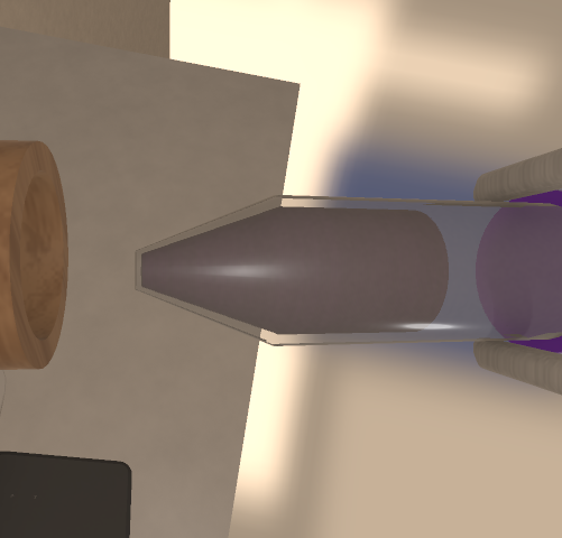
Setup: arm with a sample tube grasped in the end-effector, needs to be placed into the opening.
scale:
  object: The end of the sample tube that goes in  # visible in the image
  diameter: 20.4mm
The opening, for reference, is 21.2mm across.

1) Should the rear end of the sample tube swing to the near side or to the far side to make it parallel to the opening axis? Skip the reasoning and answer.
near side
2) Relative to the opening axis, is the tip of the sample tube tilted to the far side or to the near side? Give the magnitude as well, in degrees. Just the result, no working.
5.9° to the near side
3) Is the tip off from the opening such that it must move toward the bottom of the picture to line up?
no
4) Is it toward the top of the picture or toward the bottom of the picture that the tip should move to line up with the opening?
up
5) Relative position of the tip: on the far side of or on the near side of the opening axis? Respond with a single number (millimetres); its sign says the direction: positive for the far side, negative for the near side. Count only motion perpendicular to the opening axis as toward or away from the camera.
0.8
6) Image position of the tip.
(135, 270)
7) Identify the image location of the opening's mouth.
(45, 255)
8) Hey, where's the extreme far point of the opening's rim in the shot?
(63, 256)
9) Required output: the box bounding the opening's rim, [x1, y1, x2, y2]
[20, 170, 63, 340]
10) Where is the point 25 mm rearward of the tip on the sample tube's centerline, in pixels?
(317, 270)
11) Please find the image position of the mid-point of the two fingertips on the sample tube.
(484, 271)
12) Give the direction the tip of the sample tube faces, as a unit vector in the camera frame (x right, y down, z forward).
[-0.98, 0.00, -0.17]
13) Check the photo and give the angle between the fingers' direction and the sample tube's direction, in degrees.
98.5
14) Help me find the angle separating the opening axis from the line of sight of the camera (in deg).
76.2
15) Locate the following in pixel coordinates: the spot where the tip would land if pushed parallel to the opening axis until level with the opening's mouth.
(46, 269)
